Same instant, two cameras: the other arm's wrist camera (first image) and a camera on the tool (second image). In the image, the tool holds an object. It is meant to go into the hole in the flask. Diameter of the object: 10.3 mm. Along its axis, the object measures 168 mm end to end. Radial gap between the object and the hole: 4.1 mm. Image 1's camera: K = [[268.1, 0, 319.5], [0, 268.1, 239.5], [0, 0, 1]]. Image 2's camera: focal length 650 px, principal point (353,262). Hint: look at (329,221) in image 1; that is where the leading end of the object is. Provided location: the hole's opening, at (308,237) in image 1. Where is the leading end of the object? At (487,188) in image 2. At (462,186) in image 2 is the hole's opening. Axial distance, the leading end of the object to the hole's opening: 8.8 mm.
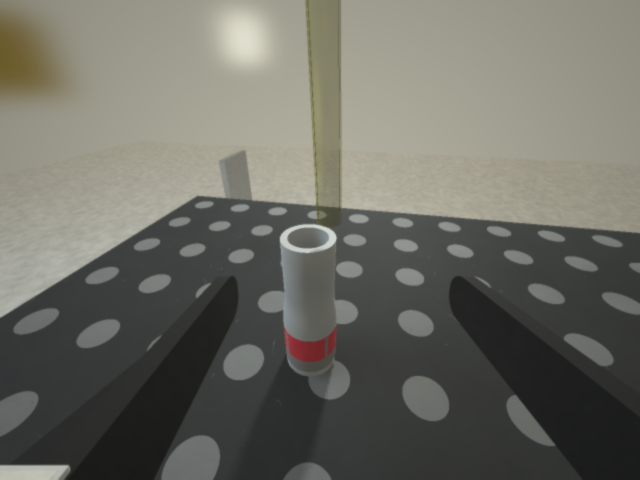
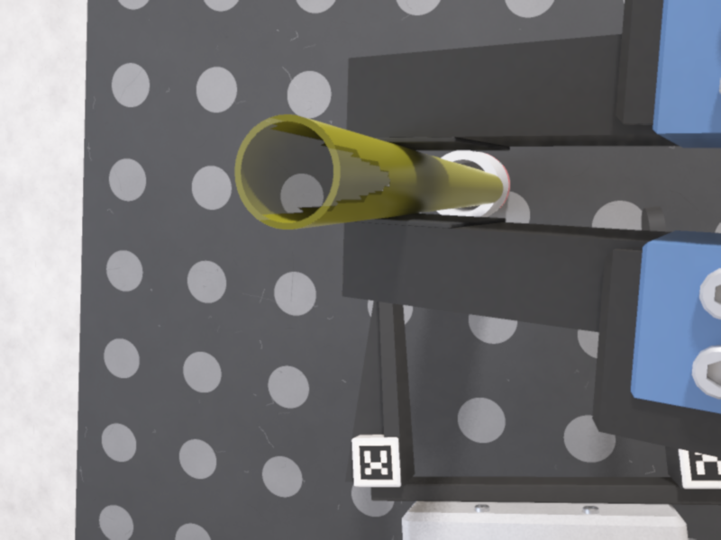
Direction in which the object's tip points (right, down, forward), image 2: [0.30, -0.10, 0.95]
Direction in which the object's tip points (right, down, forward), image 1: [0.04, 0.87, 0.50]
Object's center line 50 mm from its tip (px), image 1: (325,84)
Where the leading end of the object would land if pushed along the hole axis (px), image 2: (489,188)
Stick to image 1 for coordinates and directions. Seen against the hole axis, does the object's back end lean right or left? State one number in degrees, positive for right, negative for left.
-2.5
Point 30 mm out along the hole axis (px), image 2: (452,186)
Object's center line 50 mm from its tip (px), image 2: (467,187)
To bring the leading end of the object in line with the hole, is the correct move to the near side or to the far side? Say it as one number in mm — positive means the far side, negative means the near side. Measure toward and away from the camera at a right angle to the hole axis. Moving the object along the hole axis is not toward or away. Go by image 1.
2.0
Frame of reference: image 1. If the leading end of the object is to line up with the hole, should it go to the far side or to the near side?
Far side
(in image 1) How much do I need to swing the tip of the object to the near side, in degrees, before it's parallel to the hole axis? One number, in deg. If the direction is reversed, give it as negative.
-1.1
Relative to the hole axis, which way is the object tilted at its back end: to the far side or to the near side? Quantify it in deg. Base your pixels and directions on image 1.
Far side, 1.1°
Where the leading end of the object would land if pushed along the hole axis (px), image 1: (329,239)
